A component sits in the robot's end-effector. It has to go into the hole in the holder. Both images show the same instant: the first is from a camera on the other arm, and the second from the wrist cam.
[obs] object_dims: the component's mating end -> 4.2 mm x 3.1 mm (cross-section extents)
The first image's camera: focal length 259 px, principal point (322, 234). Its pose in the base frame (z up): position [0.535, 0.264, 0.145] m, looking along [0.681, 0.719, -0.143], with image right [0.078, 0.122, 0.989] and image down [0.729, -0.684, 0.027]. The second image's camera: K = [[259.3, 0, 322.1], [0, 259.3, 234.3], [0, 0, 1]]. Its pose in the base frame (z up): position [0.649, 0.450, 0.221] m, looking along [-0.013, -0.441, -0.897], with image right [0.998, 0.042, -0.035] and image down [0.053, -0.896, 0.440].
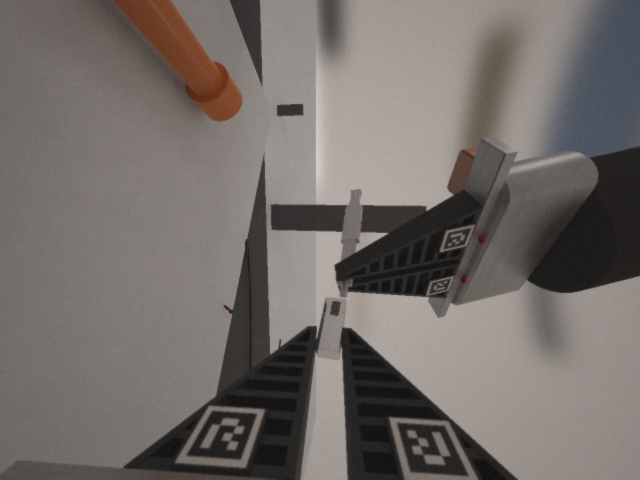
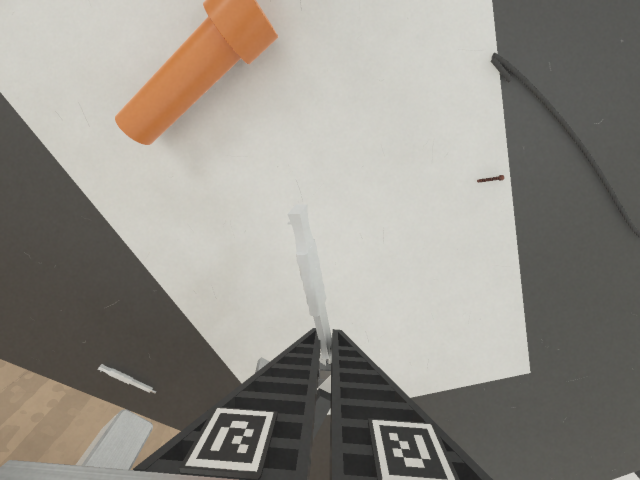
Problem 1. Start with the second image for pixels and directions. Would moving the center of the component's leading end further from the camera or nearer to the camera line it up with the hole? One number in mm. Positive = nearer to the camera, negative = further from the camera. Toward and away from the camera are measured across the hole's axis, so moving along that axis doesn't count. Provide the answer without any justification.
-3
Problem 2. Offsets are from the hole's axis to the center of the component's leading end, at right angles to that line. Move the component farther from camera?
Yes
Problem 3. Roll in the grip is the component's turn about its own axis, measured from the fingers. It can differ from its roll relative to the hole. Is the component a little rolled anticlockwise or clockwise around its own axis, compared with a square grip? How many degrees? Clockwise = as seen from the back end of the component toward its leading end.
Hard to tell from this view: somewhere between 18 deg clockwise and 12 deg anticlockwise. I'd look again from closer, or from another side.
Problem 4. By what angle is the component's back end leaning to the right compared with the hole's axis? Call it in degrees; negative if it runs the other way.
-11
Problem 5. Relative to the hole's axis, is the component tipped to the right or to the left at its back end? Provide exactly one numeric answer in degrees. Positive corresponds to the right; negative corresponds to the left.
-11
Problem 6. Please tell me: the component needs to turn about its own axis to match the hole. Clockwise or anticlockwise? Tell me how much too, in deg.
Can't tell exactly from this view: somewhere between 7 deg anticlockwise and 37 deg anticlockwise. A closer look or another angle would help.
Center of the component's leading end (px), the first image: (343, 296)
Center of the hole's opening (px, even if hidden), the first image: (336, 302)
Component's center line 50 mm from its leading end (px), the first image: (352, 223)
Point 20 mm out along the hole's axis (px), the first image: (341, 273)
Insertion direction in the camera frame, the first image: [-0.19, 0.68, -0.71]
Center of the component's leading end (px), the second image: (330, 360)
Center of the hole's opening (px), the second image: (329, 360)
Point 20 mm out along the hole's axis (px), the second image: (332, 332)
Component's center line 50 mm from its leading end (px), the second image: (312, 277)
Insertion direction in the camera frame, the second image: [-0.04, 0.87, 0.50]
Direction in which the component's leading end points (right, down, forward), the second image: [0.15, 0.86, 0.48]
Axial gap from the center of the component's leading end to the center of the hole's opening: 4 mm
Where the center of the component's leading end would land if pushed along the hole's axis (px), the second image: (329, 365)
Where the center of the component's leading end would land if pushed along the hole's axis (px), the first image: (342, 303)
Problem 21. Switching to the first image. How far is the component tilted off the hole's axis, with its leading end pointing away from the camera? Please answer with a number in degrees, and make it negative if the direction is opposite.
+11
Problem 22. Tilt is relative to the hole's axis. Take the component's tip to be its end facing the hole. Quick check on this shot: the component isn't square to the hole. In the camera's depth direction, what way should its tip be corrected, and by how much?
Toward the camera, 11°
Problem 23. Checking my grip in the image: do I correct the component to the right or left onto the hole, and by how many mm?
Left, 3 mm
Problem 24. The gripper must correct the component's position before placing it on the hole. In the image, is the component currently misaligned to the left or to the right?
To the right
